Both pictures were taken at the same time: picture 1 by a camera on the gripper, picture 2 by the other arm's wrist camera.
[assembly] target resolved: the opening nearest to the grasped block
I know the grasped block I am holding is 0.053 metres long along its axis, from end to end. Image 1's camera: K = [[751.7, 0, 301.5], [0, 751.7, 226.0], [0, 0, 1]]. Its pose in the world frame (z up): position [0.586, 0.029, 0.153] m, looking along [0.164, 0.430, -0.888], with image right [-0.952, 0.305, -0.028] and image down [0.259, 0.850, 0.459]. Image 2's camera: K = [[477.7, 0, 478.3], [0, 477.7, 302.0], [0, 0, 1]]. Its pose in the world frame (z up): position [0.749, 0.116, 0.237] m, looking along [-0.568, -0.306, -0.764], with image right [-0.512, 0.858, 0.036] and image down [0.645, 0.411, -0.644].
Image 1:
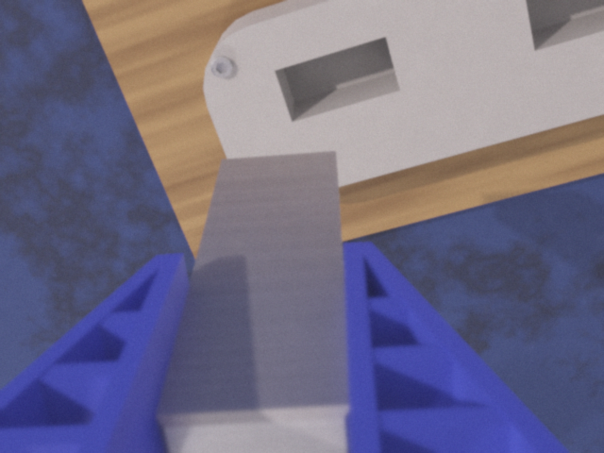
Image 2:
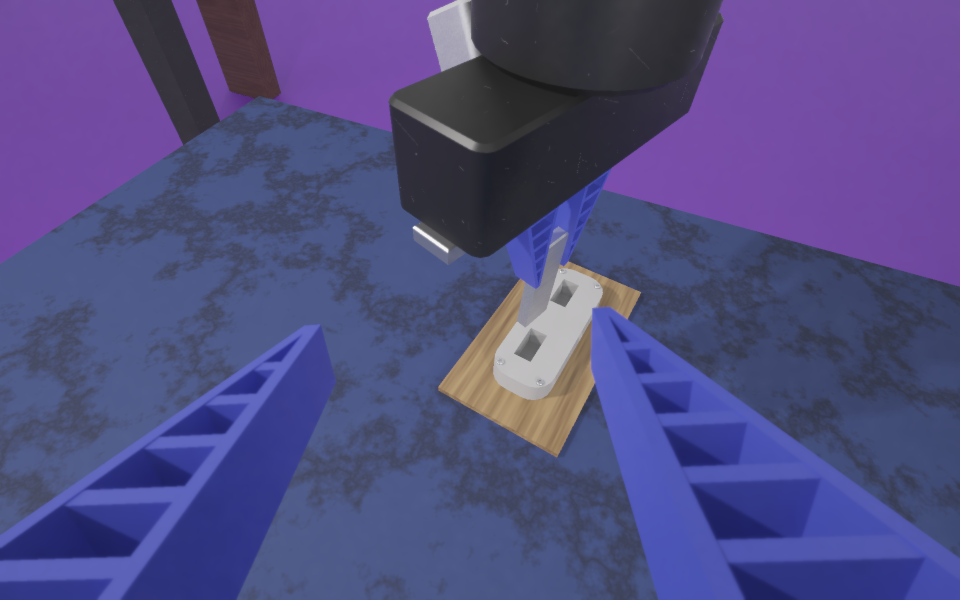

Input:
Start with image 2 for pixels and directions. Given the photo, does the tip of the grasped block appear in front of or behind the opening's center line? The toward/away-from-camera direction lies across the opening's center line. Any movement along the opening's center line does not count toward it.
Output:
in front
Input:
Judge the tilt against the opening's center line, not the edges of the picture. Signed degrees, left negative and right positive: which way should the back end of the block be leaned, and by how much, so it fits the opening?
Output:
-2°
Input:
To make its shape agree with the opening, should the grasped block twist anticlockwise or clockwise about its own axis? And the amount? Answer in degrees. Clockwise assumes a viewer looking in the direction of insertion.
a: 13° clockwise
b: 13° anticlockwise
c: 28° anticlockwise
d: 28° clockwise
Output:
b
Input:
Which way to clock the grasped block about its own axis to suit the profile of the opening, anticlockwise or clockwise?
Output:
anticlockwise
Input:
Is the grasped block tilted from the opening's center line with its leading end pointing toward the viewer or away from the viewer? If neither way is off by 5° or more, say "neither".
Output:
neither
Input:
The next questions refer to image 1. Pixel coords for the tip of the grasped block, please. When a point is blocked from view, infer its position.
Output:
(280, 170)
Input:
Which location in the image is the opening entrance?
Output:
(337, 80)
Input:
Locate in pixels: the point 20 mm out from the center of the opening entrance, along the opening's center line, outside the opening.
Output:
(339, 116)
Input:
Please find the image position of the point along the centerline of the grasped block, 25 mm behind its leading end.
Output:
(272, 263)
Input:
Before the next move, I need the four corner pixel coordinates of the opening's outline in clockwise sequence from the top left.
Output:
(274, 70), (385, 36), (400, 90), (291, 122)
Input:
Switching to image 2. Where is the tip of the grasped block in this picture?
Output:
(531, 316)
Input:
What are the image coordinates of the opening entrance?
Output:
(530, 344)
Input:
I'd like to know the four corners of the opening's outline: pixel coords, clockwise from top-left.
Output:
(531, 327), (547, 335), (530, 362), (513, 353)
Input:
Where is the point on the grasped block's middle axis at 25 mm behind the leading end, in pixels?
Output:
(540, 282)
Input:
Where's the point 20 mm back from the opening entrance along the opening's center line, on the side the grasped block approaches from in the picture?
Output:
(535, 322)
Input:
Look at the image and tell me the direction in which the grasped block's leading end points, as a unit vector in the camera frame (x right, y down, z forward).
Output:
[-0.07, 0.63, 0.78]
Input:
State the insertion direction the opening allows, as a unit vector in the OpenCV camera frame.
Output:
[-0.04, 0.64, 0.76]
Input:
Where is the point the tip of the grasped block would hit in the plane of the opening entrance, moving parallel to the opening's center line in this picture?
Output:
(523, 356)
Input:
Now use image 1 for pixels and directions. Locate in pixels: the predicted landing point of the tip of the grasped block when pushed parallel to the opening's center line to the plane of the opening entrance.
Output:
(290, 96)
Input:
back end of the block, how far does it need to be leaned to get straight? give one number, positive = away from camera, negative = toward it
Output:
-2°
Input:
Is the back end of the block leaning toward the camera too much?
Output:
No
